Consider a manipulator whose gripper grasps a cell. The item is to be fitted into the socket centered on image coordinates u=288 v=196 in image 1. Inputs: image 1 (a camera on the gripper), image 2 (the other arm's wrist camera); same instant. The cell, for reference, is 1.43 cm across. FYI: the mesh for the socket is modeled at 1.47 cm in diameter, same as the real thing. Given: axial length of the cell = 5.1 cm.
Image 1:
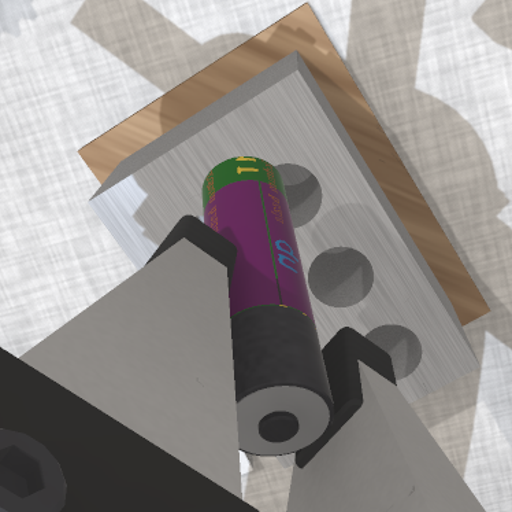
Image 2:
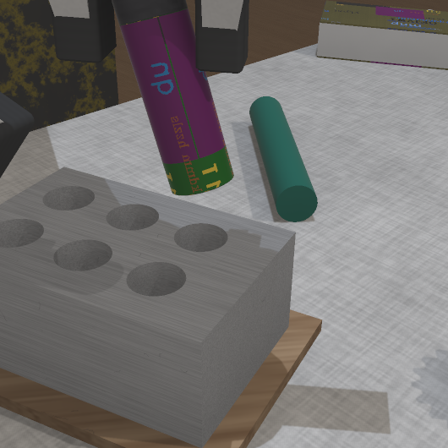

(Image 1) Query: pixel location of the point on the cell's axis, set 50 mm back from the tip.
(277, 422)
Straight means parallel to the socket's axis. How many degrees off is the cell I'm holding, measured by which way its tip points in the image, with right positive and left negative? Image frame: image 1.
-9°
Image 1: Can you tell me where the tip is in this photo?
(242, 189)
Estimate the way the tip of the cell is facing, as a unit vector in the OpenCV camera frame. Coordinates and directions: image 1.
[-0.12, -0.59, 0.80]
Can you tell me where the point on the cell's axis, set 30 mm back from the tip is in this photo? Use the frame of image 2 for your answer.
(163, 49)
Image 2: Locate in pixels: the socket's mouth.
(156, 278)
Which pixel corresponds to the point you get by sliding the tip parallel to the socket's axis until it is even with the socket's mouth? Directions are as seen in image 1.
(251, 149)
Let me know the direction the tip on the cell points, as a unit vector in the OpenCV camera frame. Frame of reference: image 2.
[0.23, 0.90, 0.37]
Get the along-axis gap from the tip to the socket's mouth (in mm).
29.5 mm
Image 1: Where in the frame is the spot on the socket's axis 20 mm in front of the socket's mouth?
(287, 228)
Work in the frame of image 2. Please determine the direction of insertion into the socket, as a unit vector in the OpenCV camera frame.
[-0.07, 0.84, 0.54]
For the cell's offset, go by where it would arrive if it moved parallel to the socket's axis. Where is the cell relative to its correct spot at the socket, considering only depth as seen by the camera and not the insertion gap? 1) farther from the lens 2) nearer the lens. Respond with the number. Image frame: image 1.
2
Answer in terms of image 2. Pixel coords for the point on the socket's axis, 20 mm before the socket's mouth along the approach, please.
(152, 209)
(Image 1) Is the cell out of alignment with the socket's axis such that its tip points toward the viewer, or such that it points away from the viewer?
toward
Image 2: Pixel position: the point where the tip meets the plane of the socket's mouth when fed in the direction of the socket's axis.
(204, 291)
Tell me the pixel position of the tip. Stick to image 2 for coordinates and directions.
(203, 184)
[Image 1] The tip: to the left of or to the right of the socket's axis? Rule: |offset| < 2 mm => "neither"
left
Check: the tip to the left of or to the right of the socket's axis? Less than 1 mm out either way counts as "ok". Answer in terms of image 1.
left
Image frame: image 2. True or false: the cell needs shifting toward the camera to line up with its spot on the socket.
False
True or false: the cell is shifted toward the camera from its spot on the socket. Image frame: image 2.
True
